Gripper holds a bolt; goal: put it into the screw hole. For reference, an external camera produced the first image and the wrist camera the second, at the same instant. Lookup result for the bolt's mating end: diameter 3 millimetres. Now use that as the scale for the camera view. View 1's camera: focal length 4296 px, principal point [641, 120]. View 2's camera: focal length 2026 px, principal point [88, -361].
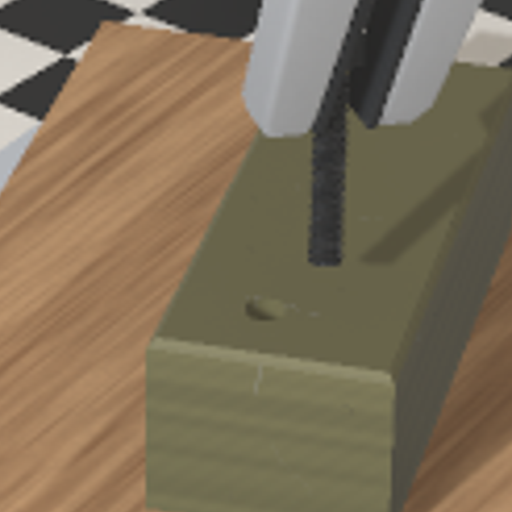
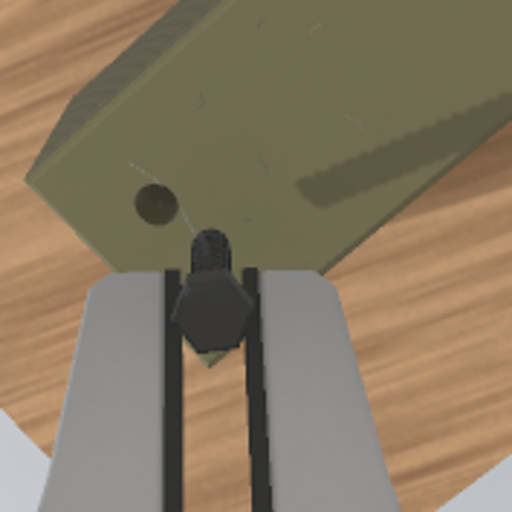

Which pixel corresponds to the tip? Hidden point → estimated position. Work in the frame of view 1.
[325, 262]
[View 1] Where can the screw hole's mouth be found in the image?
[265, 309]
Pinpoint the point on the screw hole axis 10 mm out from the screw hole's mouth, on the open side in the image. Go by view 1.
[268, 207]
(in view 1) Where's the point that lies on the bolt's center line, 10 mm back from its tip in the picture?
[329, 145]
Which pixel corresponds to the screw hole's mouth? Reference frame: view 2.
[156, 204]
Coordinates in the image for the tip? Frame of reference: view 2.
[211, 248]
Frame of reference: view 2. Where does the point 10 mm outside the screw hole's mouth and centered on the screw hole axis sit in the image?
[129, 266]
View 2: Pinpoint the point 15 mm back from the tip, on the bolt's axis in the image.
[212, 298]
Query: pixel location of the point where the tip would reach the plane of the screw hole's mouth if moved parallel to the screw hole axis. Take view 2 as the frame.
[219, 224]
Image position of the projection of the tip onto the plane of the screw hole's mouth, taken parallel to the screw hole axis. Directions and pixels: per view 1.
[323, 300]
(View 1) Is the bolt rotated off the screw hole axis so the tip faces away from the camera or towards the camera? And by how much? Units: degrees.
Towards, 18°
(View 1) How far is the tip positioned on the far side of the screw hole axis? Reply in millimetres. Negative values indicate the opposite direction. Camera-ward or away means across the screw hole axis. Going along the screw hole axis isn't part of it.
2
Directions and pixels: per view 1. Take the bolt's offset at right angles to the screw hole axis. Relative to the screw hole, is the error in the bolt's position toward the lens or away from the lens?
Away from the lens
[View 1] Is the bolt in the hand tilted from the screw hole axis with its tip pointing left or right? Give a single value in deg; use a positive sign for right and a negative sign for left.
-1
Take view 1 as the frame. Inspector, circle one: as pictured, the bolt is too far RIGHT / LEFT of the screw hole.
Right
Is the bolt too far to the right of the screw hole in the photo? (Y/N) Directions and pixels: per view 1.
Y
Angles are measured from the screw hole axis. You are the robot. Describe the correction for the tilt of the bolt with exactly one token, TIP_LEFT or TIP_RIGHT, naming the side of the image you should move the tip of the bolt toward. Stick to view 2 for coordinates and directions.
TIP_RIGHT
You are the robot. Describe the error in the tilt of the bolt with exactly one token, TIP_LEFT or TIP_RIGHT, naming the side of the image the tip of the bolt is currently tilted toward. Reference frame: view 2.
TIP_LEFT
